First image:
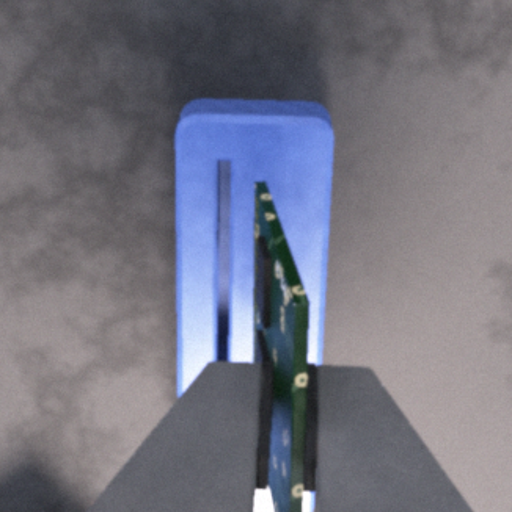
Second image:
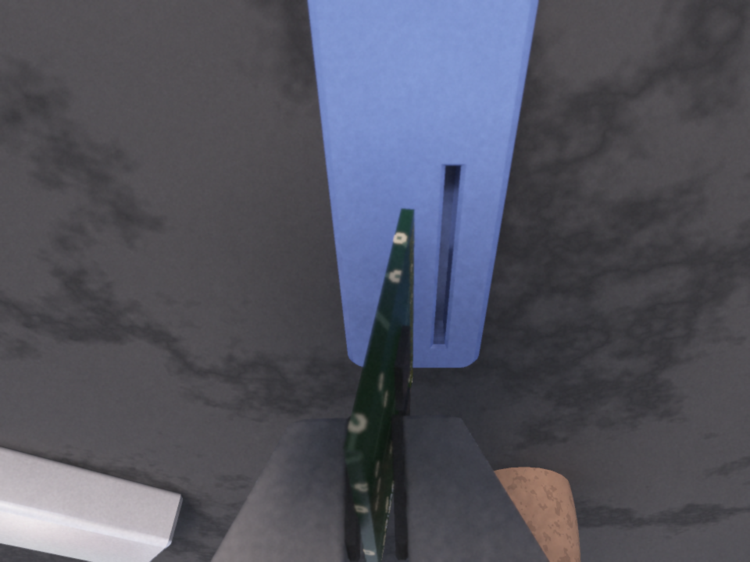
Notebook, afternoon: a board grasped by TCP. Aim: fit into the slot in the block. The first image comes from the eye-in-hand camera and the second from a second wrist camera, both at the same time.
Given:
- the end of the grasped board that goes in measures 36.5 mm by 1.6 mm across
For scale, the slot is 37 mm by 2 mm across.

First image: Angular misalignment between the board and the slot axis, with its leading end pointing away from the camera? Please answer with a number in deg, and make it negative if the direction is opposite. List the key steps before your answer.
If it were straight, the board would be seen about 35° from end-on
It's seen about 33° from end-on
Its tail end leans 35 - 33 = 2° nearer to the camera, so its leading end points further from the camera
Final answer: 2
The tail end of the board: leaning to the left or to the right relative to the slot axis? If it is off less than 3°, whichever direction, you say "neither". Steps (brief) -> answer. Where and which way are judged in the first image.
Leading end at (258, 295)
30 mm back along its center line: (296, 446)
If it were straight, that would be at (252, 457)
The difference has a component of 43.2 px to the right
At about 9.05 px/mm, that's 43.2 / 9.05 = 4.8 mm
Its tail end leans asin(4.8 / 30) = 9° that way, so its leading end points to the left
Final answer: right
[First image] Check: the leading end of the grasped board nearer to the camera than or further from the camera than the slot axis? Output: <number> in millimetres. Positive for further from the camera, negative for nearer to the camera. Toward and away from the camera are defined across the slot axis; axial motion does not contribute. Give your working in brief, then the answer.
The first image: leading end at (258, 295), slot at (223, 269)
The second image: leading end at (408, 305), slot at (445, 271)
Let g be the gap along the axis, d the offset away from the first image's camera, and s the offset to the right in the first image
s ≈ 5.6 mm
In the first image it looks 3.0 mm out along the axis: 0.55 g + 0.84 d - 0.03 s = 3.0
In the second image it looks 4.4 mm out along the axis: 0.71 g - 0.7 d - 0.12 s = 4.4
Solving: g = 6.6 mm, d = -0.6 mm
Final answer: -0.6
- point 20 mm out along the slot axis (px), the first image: (213, 356)
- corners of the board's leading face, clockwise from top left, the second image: (401, 207), (414, 208), (413, 375), (403, 374)
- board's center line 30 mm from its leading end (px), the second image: (366, 519)
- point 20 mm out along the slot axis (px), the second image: (454, 384)
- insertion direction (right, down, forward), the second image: [0.03, -0.72, 0.69]
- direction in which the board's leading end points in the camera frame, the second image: [0.19, -0.74, 0.65]
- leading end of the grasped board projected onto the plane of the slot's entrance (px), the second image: (407, 272)
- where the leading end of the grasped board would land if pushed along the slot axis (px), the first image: (259, 269)
